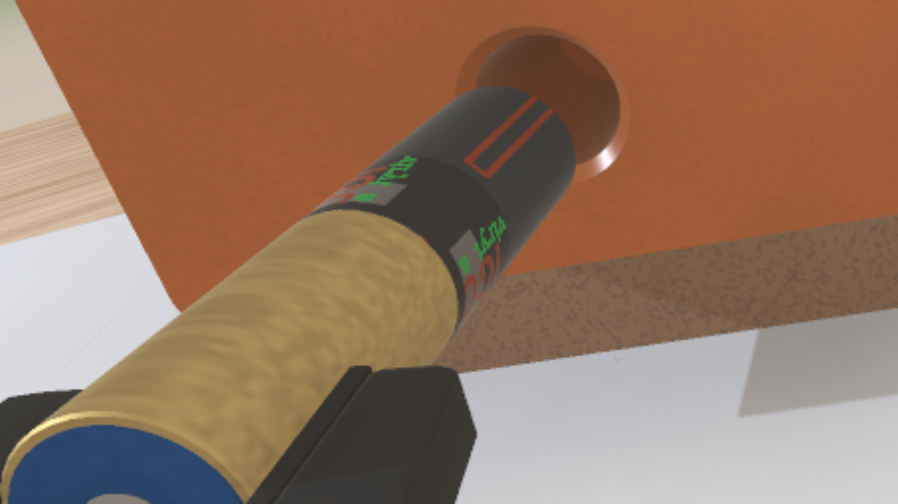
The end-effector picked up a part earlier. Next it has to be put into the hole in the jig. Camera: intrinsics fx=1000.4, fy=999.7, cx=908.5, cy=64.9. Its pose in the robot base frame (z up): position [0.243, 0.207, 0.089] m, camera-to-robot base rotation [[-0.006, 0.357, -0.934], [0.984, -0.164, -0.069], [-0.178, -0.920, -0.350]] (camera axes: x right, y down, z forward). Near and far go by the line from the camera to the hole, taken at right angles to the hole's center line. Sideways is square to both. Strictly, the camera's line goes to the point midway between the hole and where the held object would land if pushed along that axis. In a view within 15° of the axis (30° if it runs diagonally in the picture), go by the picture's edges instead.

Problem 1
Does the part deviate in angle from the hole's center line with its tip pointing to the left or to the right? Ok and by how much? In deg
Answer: 2 deg right
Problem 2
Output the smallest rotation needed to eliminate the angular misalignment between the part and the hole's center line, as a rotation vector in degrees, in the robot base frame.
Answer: [0, 2, 0]
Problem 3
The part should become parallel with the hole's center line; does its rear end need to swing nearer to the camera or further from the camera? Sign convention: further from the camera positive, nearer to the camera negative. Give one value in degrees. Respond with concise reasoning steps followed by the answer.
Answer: Tip at (506, 151)
30 mm back along its center line: (340, 318)
If it were straight, that would be at (348, 331)
The difference has a component of 6.7 px nearer to the camera
At about 11.2 px/mm, that's 6.7 / 11.2 = 0.6 mm
Its rear end leans asin(0.6 / 30) = 1° that way, so its tip points further from the camera
Answer: 1
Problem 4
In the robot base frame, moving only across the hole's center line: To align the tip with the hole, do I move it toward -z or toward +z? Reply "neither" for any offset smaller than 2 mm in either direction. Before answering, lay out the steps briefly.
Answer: Move to the right ≈ 0.0 mm, along [0.00, 0.60, -0.80]
Move further from the camera ≈ -0.2 mm, along [0.00, -0.80, -0.60]
z: 0.0 × -0.8 + -0.2 × -0.6 = 0.1 mm
Answer: neither
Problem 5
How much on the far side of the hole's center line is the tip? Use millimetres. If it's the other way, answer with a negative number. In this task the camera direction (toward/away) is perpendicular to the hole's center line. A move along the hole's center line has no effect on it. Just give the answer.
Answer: 0.2
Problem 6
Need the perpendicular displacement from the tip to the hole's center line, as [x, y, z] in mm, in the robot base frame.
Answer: [0.0, 0.2, 0.2]
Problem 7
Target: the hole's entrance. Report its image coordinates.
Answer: (543, 108)
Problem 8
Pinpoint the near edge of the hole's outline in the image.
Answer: (587, 58)
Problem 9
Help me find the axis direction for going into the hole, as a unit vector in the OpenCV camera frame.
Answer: [0.01, -0.36, 0.93]
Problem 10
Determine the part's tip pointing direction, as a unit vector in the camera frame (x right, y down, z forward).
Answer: [0.02, -0.32, 0.95]
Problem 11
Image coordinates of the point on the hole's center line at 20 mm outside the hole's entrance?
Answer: (467, 195)
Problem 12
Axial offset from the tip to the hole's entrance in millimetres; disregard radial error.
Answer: 10.4 mm
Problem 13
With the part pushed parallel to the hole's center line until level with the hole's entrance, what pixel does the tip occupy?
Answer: (542, 110)
